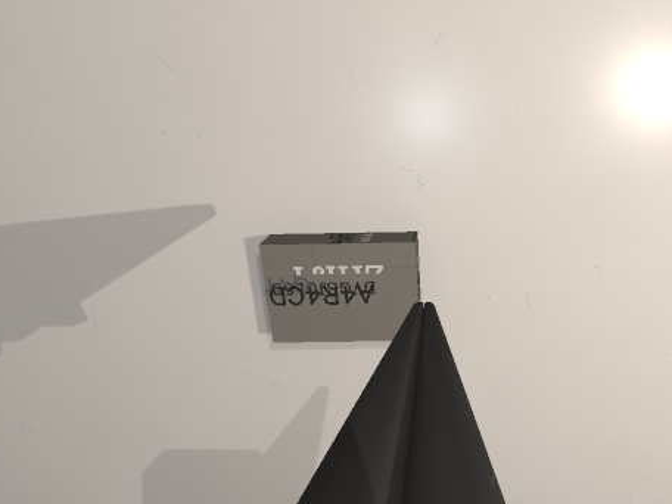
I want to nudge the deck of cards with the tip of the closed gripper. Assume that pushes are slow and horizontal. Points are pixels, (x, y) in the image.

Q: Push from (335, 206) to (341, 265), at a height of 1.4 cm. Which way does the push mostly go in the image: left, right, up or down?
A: down

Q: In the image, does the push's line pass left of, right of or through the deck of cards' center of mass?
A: Through it

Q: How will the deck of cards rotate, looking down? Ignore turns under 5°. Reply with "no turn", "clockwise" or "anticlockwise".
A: no turn
